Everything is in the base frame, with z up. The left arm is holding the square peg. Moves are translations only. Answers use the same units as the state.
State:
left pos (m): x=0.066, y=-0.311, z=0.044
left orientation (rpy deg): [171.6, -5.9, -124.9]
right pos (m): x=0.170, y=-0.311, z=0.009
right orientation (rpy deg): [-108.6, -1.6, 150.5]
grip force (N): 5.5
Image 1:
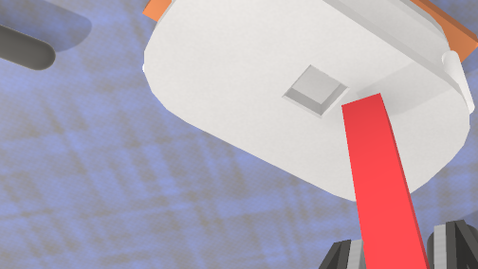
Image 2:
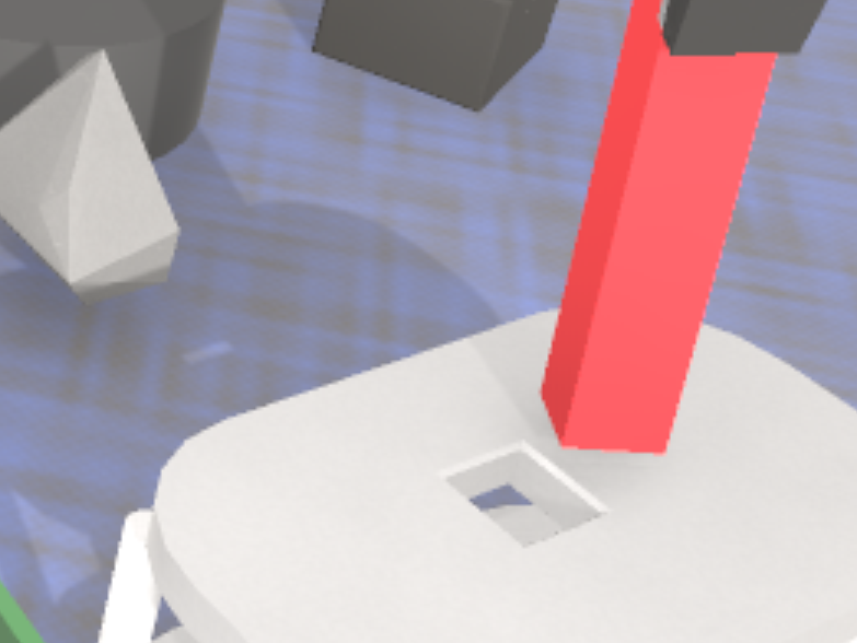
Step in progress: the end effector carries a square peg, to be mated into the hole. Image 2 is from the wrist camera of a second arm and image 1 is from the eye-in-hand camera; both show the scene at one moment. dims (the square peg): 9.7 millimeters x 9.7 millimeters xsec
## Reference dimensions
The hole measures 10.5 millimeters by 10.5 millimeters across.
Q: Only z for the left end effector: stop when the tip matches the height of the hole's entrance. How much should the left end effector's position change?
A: x=0.000, y=0.000, z=-0.002
